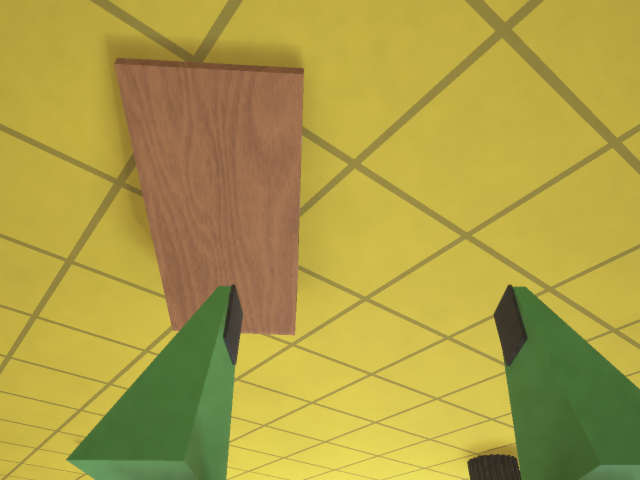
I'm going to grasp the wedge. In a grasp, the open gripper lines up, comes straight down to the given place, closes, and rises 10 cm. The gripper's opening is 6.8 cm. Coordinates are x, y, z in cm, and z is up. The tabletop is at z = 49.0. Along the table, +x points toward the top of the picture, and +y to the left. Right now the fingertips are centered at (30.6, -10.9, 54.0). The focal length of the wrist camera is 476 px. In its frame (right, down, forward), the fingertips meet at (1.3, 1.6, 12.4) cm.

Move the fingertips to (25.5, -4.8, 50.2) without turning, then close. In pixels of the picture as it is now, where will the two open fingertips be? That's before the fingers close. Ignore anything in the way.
(113, 287) and (284, 287)

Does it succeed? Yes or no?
No

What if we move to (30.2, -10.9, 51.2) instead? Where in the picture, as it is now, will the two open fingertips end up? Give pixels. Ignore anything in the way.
(252, 228) and (475, 228)

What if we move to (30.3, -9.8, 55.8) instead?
(185, 369) and (465, 370)

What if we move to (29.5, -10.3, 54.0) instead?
(224, 320) and (468, 321)
